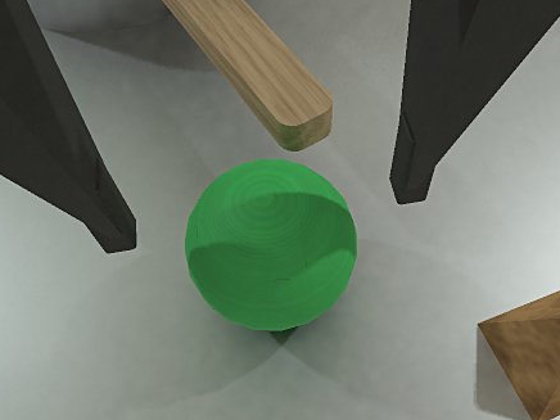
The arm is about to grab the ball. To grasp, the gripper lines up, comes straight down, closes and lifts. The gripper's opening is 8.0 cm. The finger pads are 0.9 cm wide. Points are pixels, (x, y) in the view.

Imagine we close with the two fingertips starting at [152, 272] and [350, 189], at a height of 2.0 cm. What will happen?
It's held firmly, and lifts cleanly.
